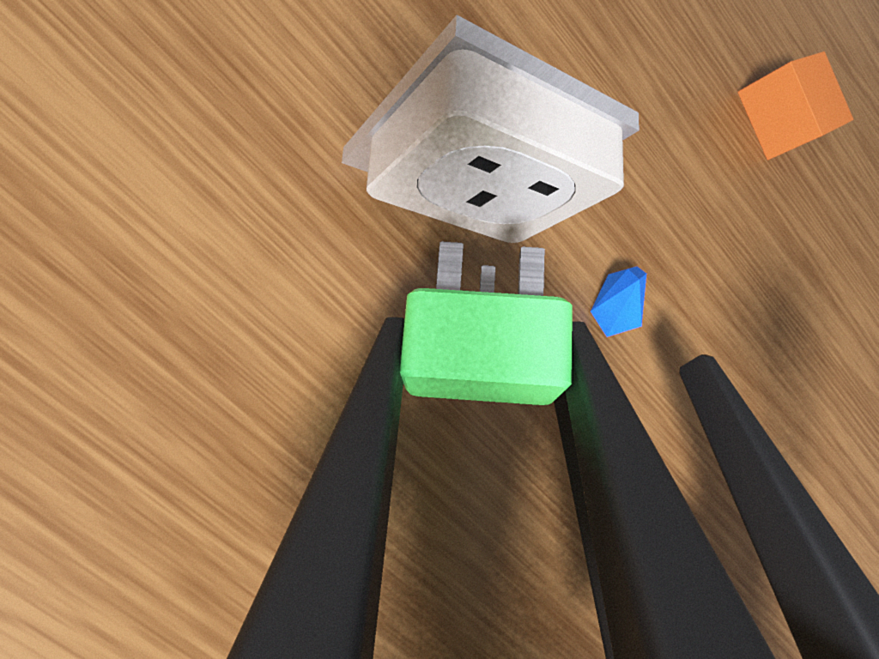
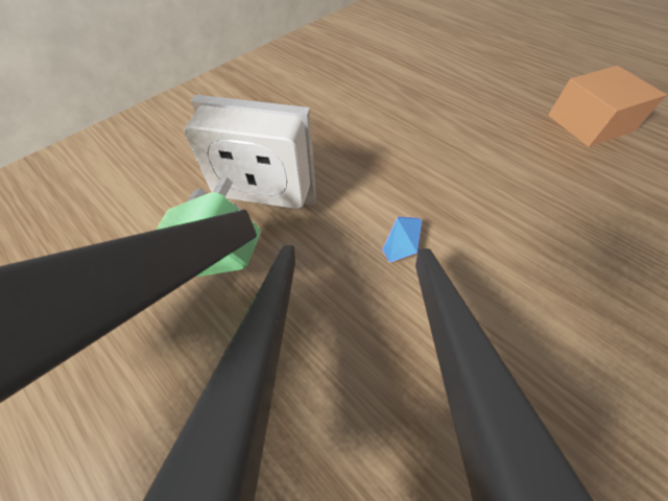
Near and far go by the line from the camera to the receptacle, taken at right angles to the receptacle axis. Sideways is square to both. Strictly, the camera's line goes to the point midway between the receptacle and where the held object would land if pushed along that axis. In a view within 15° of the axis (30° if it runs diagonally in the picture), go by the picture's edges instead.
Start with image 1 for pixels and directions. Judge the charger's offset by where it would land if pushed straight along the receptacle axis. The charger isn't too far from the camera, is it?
No, it isn't.
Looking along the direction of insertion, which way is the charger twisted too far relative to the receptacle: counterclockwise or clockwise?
counterclockwise
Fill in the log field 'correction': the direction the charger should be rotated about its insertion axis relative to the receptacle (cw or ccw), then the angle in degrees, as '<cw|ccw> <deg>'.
cw 32
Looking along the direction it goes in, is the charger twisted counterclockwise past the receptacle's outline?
Yes.
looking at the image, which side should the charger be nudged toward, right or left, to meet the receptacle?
right
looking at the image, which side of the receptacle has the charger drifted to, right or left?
left
